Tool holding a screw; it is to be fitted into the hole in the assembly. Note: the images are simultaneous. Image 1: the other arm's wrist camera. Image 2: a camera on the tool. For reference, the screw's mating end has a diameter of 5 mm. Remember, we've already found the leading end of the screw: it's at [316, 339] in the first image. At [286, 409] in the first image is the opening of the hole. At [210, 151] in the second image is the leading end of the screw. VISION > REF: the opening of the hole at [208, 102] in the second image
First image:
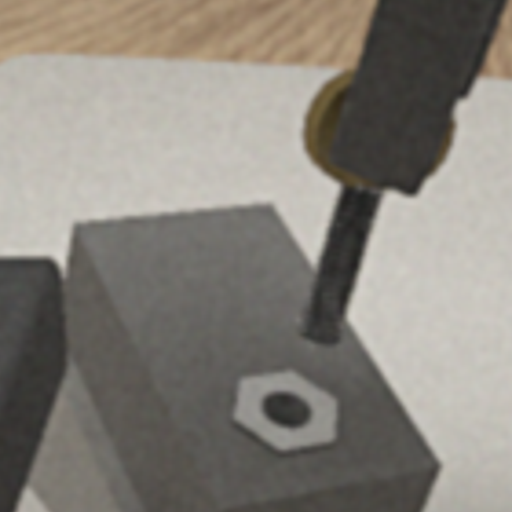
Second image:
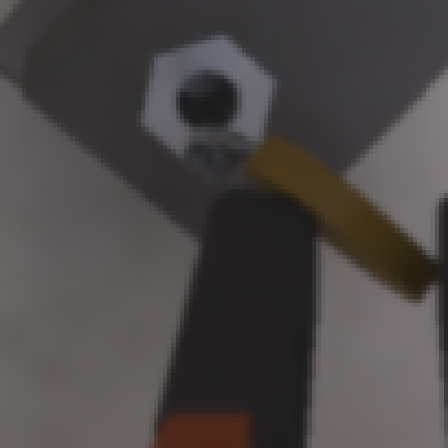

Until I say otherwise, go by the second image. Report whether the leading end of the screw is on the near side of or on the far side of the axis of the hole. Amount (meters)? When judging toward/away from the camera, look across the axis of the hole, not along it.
0.0007 m to the far side
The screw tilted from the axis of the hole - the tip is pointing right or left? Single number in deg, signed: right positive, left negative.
-21
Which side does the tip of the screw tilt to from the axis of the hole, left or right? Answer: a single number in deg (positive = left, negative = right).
21
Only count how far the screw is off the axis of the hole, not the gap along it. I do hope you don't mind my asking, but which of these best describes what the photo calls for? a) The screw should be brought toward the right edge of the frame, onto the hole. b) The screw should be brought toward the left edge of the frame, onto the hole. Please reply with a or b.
a
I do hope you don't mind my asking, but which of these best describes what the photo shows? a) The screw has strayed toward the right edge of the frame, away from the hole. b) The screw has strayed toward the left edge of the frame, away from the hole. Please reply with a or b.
b
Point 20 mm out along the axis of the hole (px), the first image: [330, 273]
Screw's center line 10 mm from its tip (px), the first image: [342, 252]
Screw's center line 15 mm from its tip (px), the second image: [290, 192]
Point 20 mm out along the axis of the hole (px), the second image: [226, 172]
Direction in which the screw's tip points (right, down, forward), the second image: [-0.50, -0.26, 0.83]
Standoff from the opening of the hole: 0.0117 m
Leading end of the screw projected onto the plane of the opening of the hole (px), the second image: [200, 111]
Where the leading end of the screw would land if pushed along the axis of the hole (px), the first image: [291, 416]
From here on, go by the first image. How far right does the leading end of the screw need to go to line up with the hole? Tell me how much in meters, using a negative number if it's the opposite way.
-0.0008
